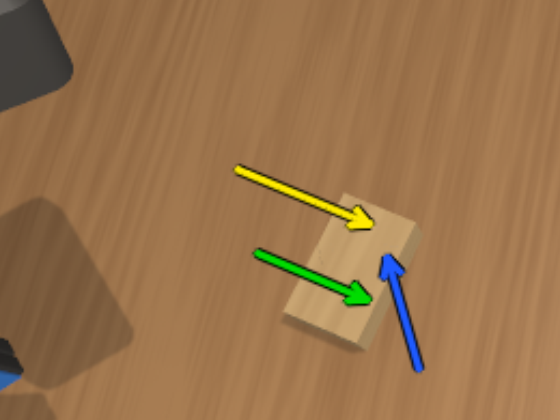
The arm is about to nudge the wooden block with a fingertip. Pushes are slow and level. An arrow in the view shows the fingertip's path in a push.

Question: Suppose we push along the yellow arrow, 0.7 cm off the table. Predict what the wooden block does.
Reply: It slides, and turns clockwise by about 30° (seen from above).

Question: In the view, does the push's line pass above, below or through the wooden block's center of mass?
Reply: Above it

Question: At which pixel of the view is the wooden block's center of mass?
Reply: (355, 272)
